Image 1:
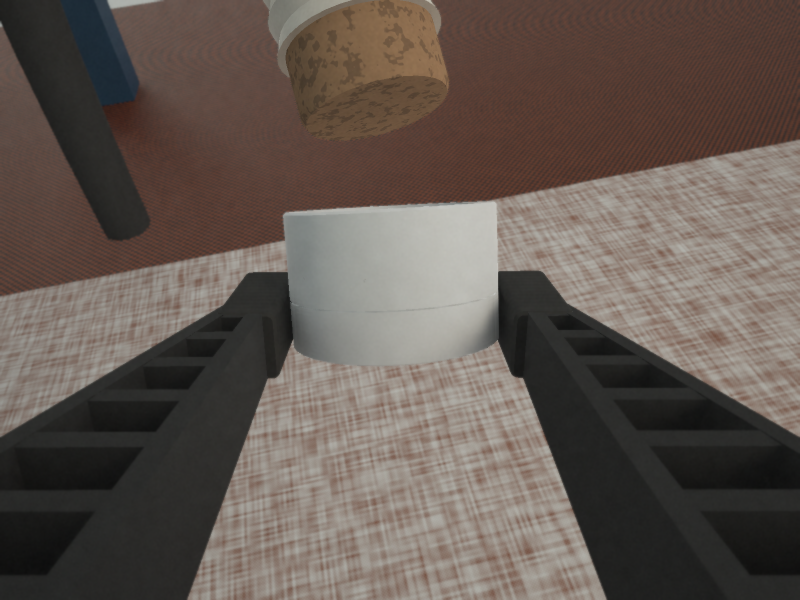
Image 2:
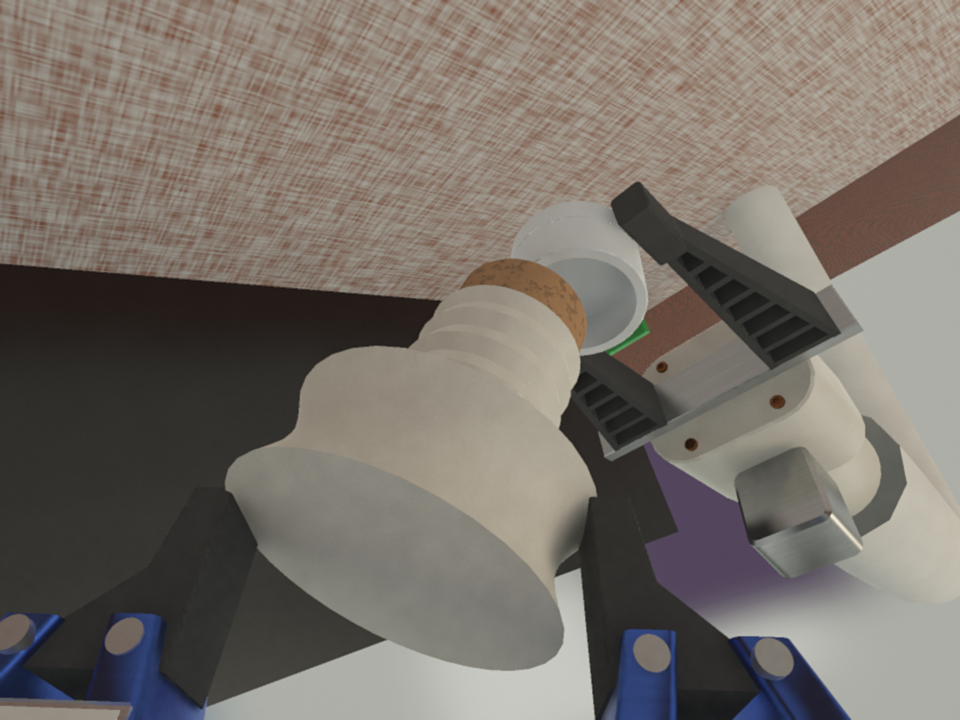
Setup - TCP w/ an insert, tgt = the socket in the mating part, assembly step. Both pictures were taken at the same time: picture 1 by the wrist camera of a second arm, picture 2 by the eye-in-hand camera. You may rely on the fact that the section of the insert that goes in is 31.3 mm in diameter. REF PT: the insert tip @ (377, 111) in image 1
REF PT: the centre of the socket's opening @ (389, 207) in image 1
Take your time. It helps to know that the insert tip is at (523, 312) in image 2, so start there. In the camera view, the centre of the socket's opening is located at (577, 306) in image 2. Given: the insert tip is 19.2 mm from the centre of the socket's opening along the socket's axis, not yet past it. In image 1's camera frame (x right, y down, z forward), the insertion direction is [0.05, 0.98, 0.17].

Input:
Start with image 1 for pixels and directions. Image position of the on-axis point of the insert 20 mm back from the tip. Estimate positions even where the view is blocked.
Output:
(352, 19)
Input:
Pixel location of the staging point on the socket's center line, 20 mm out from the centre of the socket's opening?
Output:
(383, 89)
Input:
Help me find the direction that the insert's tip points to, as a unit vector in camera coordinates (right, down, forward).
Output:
[0.25, 0.97, -0.04]
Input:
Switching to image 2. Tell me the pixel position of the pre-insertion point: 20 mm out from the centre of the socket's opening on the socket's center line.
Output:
(580, 356)
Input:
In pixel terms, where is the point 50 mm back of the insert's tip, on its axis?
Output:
(436, 476)
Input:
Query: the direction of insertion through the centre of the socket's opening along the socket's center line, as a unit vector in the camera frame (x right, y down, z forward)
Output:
[0.07, -0.69, 0.72]
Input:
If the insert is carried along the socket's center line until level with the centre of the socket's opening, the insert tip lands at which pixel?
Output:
(524, 266)
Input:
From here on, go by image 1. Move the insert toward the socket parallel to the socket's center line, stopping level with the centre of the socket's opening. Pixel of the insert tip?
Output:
(382, 206)
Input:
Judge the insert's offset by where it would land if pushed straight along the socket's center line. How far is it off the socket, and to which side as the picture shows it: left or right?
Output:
1.4 mm to the left
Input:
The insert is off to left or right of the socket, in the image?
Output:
Left
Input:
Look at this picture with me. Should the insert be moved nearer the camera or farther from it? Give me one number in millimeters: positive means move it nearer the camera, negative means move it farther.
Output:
+19.5 mm
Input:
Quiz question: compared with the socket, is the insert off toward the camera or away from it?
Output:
Away from it
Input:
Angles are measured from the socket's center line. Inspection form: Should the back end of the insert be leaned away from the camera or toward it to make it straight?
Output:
The back end should be leaned 13° toward the camera.
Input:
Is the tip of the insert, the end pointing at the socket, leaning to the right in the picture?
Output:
Yes
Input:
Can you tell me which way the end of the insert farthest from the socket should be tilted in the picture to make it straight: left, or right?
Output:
Right
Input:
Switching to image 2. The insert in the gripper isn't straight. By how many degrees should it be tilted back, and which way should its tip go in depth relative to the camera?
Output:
2°, tip toward the camera
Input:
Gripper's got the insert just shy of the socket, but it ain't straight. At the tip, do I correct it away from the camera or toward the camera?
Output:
Toward
